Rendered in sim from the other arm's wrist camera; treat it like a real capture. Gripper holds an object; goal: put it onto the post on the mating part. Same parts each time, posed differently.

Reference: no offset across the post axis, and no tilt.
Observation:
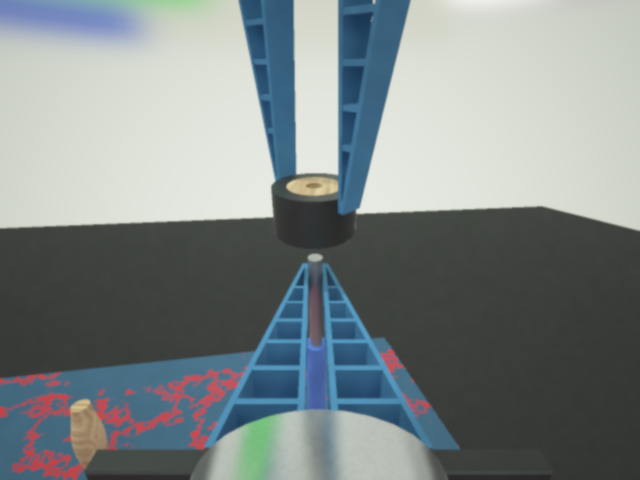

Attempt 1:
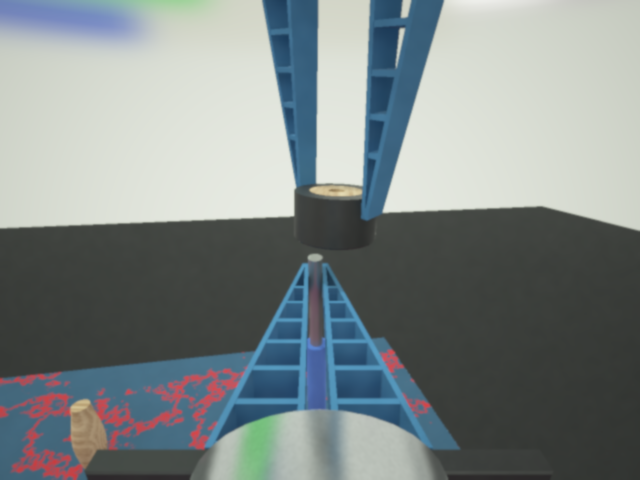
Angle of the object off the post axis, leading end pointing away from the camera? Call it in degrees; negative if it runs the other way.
-9
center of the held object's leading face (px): [334, 236]
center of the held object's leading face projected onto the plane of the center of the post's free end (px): [334, 258]
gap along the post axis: 12 mm

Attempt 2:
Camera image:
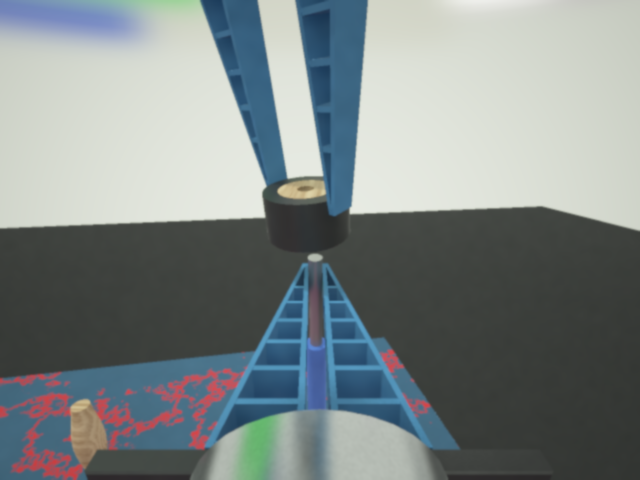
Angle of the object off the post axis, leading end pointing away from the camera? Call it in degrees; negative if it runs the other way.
-1
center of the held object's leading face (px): [309, 233]
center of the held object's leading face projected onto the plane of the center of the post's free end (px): [309, 260]
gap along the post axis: 14 mm

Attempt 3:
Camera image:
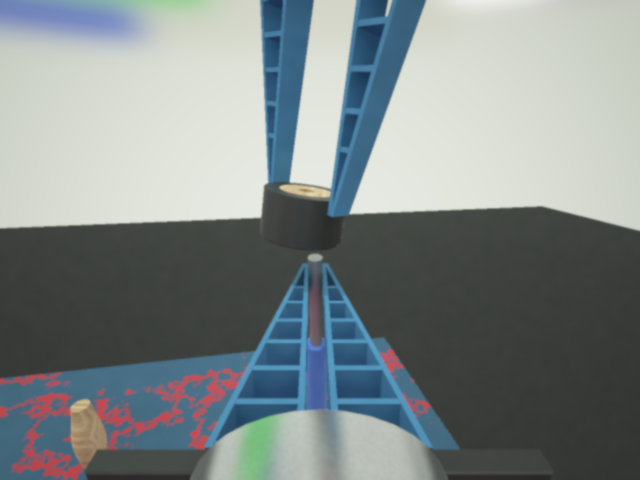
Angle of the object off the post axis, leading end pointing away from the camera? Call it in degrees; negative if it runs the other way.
-10
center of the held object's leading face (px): [300, 236]
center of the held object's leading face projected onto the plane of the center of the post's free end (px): [301, 260]
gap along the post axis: 12 mm

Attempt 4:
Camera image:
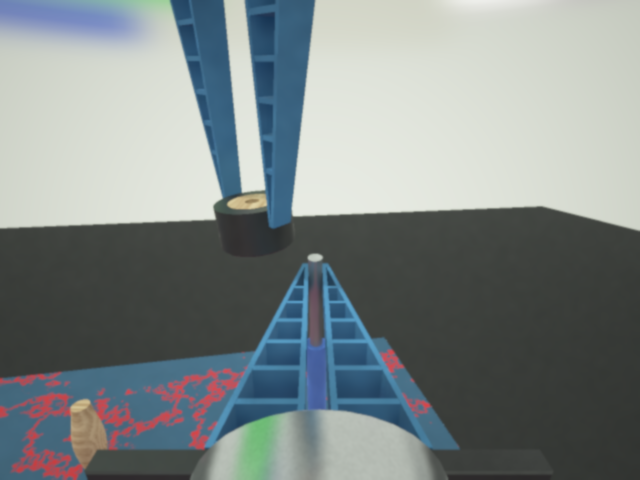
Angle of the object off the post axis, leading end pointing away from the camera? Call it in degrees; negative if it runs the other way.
-4
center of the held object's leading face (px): [258, 241]
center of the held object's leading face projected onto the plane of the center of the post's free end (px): [259, 246]
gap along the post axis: 3 mm
